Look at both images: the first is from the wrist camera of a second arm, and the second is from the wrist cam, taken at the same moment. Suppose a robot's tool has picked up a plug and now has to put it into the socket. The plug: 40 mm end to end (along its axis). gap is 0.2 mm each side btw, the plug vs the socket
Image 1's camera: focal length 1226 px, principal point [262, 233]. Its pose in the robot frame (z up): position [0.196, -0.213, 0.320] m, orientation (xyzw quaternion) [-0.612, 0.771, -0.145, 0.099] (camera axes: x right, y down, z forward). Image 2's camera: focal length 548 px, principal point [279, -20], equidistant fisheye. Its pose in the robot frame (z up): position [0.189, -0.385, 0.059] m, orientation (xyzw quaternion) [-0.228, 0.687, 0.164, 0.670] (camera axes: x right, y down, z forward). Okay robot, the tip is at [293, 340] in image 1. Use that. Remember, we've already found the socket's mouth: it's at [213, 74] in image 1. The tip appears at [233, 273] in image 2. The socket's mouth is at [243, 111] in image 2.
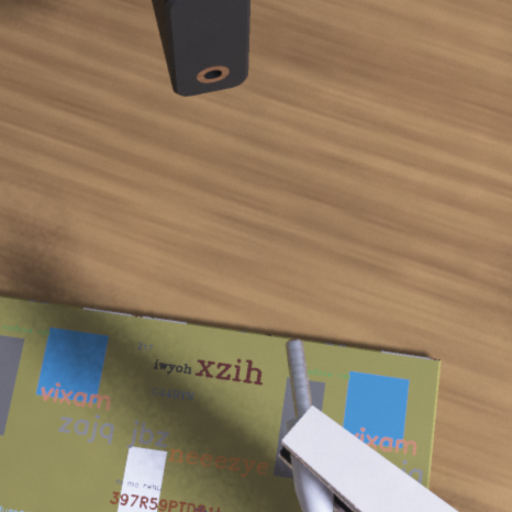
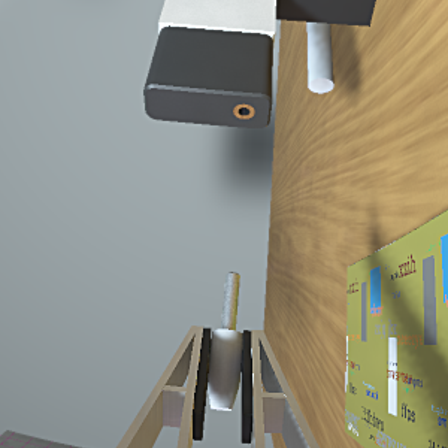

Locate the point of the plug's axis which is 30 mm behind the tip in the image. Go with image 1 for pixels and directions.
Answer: [312, 476]
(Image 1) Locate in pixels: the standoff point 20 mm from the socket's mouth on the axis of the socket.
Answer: [231, 149]
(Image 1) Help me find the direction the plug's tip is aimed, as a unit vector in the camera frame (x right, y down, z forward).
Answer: [-0.13, -0.92, 0.36]
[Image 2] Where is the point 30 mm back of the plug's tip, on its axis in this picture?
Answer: [224, 375]
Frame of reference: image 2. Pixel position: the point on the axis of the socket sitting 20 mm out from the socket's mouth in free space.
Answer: [241, 153]
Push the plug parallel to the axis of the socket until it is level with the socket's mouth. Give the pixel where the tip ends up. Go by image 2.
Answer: [244, 105]
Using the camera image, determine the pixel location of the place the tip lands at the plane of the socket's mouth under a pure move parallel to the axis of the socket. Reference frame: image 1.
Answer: [225, 71]
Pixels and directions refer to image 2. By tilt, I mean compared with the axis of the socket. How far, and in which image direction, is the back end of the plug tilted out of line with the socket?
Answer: 2° to the left
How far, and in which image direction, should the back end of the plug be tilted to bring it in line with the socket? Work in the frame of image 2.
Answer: 2° to the right
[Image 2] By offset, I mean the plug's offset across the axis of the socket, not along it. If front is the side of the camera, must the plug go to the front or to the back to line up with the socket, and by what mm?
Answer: To the back, 3.0 mm.
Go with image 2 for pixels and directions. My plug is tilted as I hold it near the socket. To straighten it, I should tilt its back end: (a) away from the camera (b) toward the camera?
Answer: b
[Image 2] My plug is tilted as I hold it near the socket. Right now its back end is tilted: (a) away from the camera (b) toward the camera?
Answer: a
